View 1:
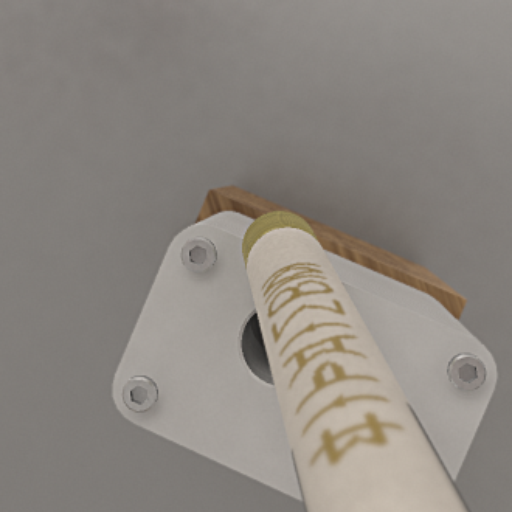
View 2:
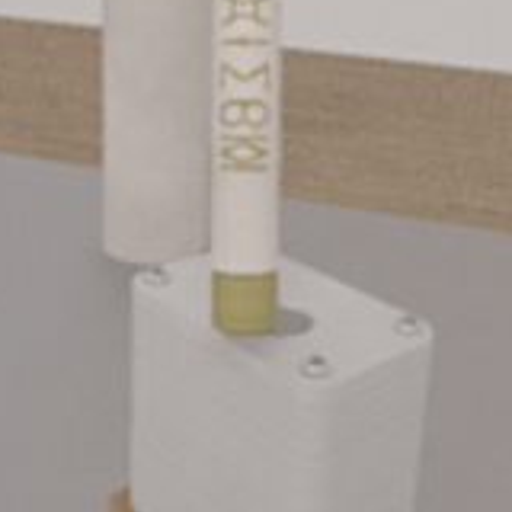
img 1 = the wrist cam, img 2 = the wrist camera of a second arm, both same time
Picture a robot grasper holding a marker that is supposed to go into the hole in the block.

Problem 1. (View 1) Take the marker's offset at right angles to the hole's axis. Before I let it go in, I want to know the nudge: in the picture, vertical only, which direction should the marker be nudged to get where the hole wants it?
Down

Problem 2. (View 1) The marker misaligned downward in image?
No

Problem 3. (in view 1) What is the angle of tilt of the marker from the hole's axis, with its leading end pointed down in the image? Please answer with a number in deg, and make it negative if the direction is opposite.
-11.4

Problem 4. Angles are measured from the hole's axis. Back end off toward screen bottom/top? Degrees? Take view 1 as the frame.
Toward screen bottom, 11.4°

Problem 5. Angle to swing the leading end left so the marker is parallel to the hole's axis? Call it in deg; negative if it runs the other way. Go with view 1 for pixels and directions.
-7.7
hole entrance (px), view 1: [282, 345]
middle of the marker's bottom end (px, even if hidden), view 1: [278, 245]
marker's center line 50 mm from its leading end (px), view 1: [326, 367]
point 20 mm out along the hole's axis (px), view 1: [280, 370]
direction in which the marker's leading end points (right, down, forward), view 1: [-0.03, -0.18, 0.98]
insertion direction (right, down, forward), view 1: [0.11, 0.02, 0.99]
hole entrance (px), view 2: [278, 318]
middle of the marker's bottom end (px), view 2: [244, 329]
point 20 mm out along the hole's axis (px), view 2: [283, 227]
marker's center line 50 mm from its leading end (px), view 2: [246, 59]
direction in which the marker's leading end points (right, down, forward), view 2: [-0.01, 1.00, 0.05]
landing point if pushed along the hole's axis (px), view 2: [242, 357]
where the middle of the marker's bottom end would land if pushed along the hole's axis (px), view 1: [279, 242]

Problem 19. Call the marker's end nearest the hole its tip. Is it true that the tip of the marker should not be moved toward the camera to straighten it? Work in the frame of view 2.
Yes

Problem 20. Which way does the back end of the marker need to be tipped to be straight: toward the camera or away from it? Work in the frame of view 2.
The back end needs to be tipped toward the camera.

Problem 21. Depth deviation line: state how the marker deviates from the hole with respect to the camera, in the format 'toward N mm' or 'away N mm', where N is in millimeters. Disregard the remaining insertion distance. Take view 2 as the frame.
toward 16.5 mm
